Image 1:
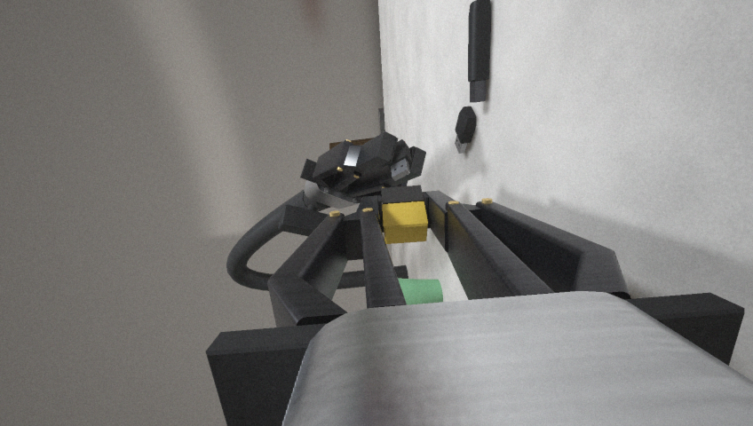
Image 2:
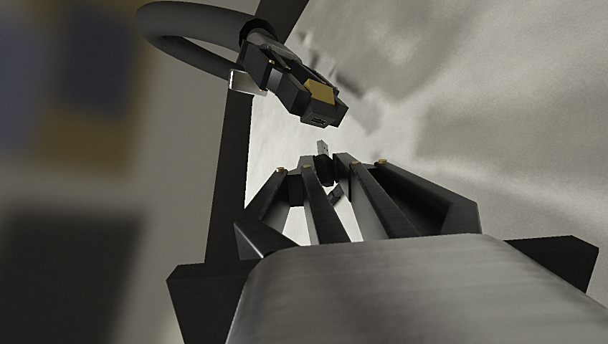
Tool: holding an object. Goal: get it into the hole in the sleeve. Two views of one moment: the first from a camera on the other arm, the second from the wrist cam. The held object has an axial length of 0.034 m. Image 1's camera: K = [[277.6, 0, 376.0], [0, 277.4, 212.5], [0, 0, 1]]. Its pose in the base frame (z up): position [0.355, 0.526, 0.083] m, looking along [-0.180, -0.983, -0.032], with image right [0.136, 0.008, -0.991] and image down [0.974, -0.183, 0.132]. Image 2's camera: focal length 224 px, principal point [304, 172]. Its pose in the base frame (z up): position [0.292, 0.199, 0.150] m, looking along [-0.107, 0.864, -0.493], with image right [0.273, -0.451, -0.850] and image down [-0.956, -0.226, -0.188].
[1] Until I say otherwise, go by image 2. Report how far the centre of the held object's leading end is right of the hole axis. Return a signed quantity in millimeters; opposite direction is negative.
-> +0.9
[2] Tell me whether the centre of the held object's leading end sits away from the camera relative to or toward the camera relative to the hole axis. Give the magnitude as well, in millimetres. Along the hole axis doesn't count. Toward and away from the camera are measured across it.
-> away, 1.2 mm
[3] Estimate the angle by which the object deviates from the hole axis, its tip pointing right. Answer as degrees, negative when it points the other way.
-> 0.0
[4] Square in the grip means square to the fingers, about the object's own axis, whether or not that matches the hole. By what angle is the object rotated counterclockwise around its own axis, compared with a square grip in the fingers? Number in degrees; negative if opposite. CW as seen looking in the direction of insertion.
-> +25.6
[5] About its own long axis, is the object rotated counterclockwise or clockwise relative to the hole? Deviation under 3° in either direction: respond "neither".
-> clockwise
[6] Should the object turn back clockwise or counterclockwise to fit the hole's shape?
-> counterclockwise
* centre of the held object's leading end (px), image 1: [400, 175]
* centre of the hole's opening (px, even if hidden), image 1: [401, 195]
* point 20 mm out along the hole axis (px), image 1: [398, 174]
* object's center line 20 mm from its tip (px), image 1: [398, 157]
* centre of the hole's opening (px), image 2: [318, 121]
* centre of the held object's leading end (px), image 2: [322, 143]
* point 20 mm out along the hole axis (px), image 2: [321, 144]
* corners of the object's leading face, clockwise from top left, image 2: [316, 141], [321, 139], [327, 145], [322, 146]
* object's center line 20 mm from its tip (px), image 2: [325, 167]
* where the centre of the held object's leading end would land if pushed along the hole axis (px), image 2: [319, 121]
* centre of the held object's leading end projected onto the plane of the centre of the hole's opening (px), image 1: [403, 195]
